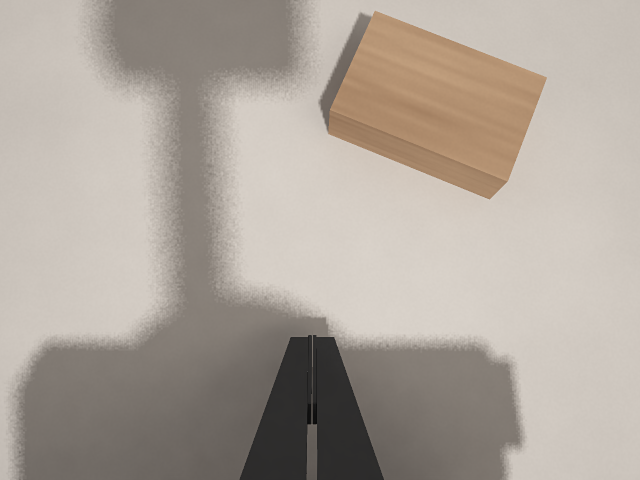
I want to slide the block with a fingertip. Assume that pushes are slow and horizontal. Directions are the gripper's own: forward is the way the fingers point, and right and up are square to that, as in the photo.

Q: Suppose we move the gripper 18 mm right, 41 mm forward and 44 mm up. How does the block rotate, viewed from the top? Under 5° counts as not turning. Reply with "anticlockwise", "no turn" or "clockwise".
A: clockwise

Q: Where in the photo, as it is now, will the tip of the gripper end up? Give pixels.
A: [383, 111]

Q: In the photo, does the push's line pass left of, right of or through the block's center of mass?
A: Left of it

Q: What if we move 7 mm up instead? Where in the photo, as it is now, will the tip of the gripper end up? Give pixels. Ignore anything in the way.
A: [312, 322]
